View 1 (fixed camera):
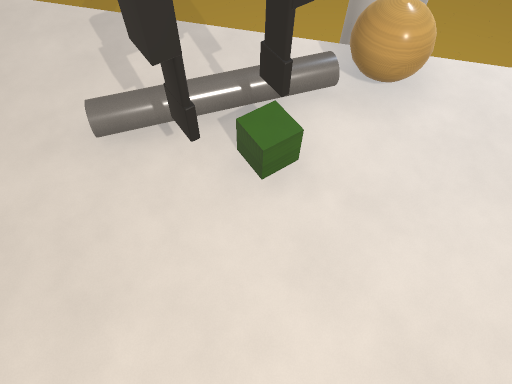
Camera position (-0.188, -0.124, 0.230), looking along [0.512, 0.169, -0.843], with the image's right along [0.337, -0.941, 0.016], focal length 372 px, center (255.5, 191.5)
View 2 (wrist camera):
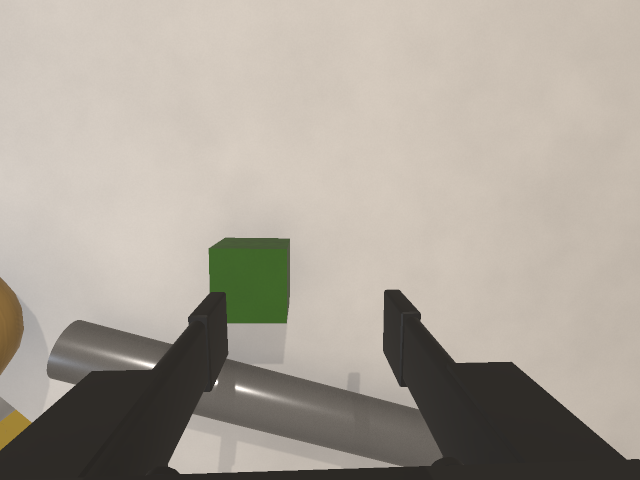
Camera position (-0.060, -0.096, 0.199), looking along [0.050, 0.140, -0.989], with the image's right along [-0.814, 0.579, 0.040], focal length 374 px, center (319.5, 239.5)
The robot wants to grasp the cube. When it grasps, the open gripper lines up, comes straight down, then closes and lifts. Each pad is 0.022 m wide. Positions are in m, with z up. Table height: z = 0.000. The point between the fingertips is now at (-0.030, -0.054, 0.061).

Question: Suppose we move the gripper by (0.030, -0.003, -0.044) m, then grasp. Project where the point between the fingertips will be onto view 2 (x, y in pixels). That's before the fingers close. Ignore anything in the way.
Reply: (254, 319)

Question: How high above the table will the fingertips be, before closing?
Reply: 0.017 m

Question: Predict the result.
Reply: It's held firmly, and lifts cleanly.

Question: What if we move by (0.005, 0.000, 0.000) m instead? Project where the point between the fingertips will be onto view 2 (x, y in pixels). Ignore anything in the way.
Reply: (294, 330)

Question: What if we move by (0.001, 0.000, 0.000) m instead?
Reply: (304, 323)

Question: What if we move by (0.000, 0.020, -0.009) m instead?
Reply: (334, 351)

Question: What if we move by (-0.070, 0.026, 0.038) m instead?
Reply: (558, 300)

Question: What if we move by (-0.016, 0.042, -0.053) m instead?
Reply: (375, 331)

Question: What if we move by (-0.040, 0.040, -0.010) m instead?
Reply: (437, 333)
